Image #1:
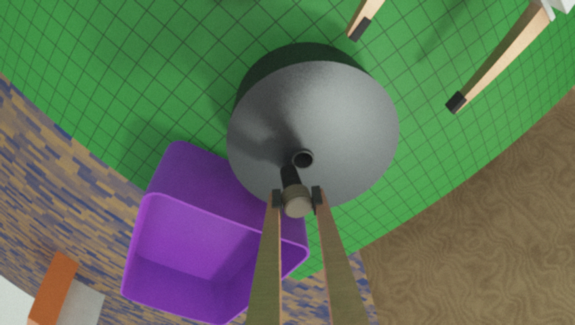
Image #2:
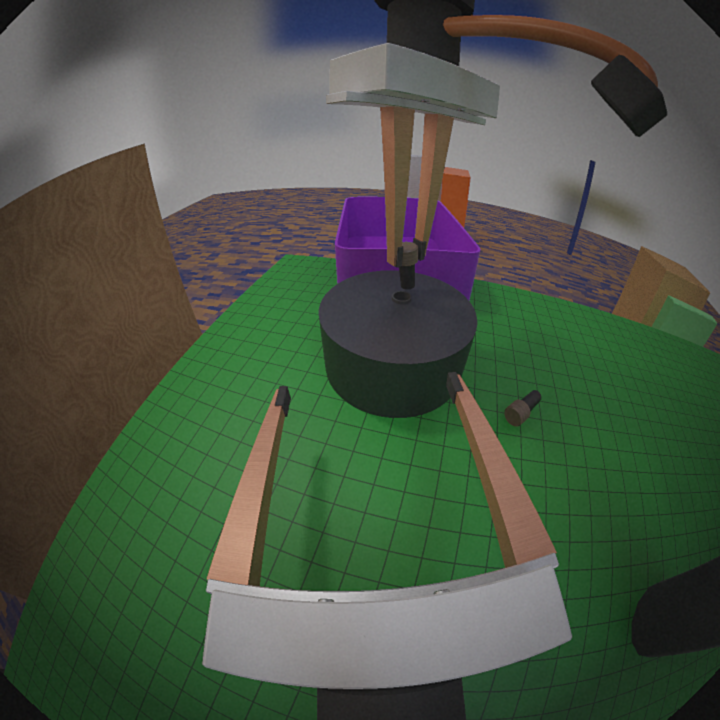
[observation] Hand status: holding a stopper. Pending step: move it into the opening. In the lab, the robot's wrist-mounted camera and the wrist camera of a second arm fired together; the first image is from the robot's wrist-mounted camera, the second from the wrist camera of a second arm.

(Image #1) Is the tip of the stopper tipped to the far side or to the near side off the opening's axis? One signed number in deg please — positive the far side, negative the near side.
-3

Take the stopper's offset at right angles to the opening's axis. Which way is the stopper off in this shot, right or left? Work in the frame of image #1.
It's off to the left.

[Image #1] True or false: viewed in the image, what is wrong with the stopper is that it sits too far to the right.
False

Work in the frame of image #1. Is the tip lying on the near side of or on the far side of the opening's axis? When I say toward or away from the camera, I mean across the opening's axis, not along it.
Far side

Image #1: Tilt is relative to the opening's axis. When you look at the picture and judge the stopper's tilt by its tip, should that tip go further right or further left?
The tip should go further right.

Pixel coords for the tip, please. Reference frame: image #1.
(288, 171)

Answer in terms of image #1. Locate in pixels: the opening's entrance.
(303, 160)

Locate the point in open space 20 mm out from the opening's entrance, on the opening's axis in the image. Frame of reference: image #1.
(306, 178)

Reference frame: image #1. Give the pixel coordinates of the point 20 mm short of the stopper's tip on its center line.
(293, 190)

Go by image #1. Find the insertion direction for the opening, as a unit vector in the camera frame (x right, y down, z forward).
[-0.06, -0.59, 0.81]

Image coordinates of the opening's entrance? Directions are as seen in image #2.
(401, 296)

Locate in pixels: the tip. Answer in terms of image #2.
(407, 285)

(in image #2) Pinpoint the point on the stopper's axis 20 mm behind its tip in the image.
(406, 264)

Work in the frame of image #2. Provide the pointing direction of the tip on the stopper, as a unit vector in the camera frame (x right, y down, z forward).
[0.14, 0.70, 0.70]

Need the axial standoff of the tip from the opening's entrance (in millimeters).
3

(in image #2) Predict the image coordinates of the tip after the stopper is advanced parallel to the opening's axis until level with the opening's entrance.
(407, 289)

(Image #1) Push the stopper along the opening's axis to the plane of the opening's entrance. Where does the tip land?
(287, 168)
